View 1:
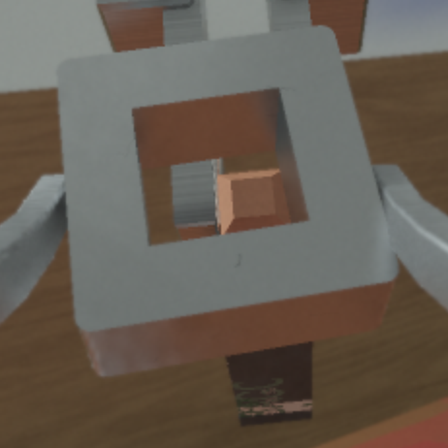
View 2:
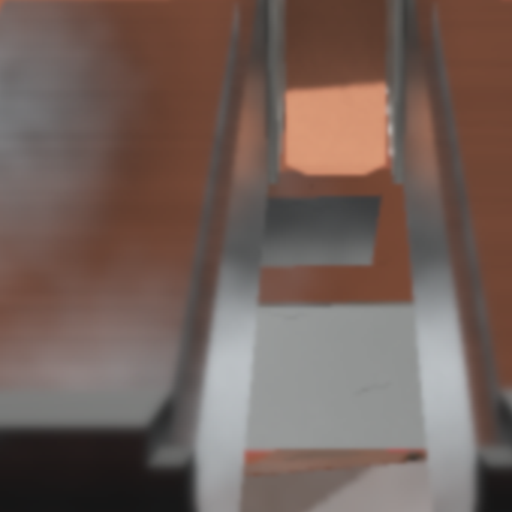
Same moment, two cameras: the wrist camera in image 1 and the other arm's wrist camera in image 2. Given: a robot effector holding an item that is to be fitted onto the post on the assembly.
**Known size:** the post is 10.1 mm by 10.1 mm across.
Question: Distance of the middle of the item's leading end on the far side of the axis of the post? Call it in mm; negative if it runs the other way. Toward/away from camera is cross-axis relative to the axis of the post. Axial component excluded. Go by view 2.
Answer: +8.3

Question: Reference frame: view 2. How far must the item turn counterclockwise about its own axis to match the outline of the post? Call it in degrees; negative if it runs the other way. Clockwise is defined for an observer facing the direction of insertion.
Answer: -5

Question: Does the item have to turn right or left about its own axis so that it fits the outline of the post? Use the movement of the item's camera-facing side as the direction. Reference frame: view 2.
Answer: Right

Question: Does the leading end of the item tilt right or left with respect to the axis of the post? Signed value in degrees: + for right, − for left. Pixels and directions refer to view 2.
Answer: -4

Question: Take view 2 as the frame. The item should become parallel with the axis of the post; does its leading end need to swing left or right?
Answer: Right

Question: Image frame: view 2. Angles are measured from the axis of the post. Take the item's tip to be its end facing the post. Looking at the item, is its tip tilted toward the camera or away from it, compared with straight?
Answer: away

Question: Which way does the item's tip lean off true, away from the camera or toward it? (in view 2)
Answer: Away

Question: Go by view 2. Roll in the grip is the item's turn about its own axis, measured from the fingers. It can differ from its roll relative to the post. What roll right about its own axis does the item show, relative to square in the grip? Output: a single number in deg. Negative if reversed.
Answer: -8

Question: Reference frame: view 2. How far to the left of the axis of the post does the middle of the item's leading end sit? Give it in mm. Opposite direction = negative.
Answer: +4.4

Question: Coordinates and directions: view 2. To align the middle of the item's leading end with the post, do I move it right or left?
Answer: Right

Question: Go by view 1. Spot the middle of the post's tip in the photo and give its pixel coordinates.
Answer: (252, 196)

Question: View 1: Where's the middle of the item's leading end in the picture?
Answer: (219, 220)

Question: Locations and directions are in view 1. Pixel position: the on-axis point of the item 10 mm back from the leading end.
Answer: (218, 185)

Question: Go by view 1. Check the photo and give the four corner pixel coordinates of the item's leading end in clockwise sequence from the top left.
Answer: (72, 125), (323, 89), (385, 329), (93, 380)

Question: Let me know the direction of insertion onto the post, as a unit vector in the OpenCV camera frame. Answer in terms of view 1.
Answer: [0.03, 0.54, 0.84]

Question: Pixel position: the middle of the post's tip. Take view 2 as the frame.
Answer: (335, 162)

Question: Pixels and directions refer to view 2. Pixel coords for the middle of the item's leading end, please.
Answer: (295, 229)

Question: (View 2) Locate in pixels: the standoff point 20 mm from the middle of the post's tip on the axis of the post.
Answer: (335, 337)

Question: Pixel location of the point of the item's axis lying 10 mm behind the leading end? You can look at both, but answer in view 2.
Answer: (300, 312)

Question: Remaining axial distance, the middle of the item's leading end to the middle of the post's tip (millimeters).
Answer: 11.6 mm

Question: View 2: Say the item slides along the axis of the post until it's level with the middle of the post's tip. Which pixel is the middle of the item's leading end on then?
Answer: (294, 132)

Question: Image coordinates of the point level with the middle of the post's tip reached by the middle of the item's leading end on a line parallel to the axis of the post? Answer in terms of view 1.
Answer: (225, 253)

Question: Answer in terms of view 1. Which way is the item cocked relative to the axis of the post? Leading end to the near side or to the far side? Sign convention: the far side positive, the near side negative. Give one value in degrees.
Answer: -2
